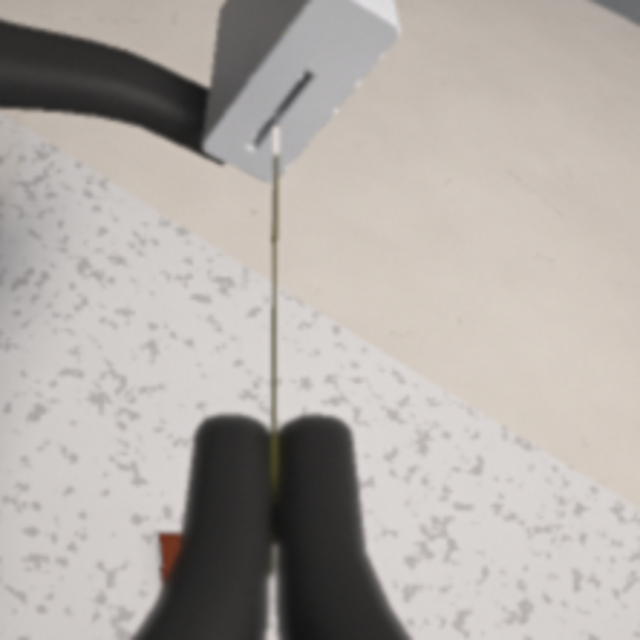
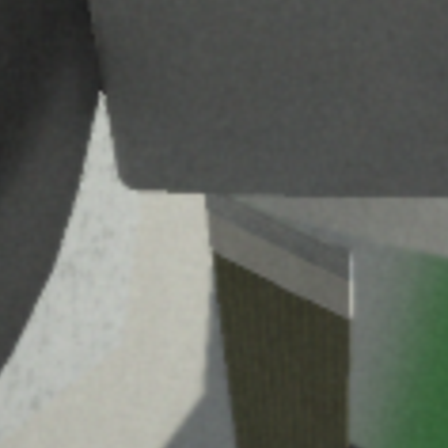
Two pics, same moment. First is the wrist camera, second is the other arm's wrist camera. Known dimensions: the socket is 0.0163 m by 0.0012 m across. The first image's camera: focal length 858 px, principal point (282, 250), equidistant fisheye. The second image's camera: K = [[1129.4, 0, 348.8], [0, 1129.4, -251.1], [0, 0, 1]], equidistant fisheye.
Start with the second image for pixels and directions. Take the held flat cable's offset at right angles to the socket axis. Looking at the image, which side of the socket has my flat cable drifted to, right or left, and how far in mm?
Left, 1 mm
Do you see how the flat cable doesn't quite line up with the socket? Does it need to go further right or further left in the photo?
It needs to go further right.
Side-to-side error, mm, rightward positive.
-1 mm
